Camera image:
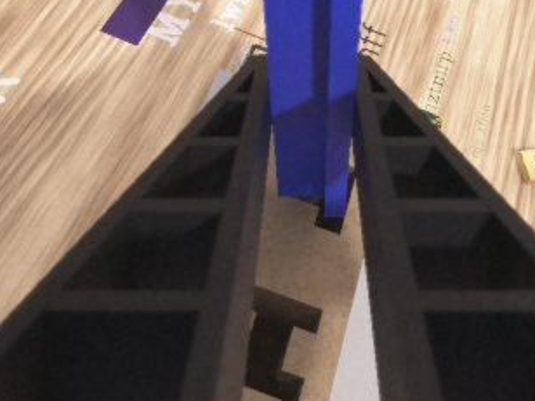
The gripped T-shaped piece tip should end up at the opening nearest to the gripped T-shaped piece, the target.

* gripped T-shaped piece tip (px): (311, 184)
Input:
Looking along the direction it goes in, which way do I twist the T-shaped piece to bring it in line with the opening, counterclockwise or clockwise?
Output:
Twist it 17° clockwise.
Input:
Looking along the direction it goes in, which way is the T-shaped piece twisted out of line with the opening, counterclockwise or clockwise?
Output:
It's twisted 17° counterclockwise out of line.
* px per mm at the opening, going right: 3.5
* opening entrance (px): (315, 188)
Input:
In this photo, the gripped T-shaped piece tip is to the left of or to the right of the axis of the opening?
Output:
left
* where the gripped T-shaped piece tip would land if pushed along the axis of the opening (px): (309, 189)
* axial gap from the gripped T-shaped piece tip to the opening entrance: 3.6 mm
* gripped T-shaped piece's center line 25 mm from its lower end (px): (311, 141)
